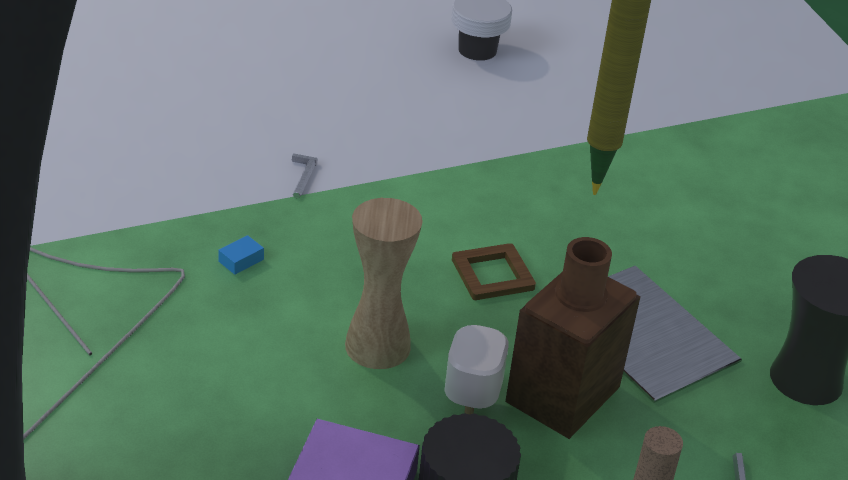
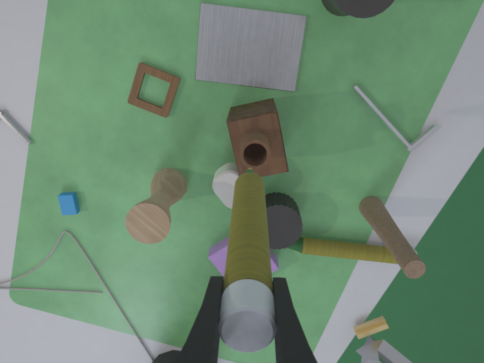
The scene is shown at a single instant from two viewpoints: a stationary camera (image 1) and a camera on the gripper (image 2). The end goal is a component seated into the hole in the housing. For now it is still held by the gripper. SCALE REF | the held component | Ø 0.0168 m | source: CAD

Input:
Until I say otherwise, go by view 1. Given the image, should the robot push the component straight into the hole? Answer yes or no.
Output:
No. Shift the component 2.8 mm to the right and 2.5 mm toward the viewer. Then push it straight in.
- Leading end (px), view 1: (594, 194)
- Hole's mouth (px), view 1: (589, 251)
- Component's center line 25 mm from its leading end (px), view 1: (602, 151)
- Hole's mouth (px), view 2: (255, 154)
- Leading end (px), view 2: (249, 168)
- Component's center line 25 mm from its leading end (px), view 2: (249, 182)
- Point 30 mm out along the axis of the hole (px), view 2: (255, 167)
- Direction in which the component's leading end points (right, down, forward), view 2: [0.02, -0.34, 0.94]
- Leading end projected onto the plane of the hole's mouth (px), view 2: (250, 154)
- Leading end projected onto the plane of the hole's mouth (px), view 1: (584, 247)
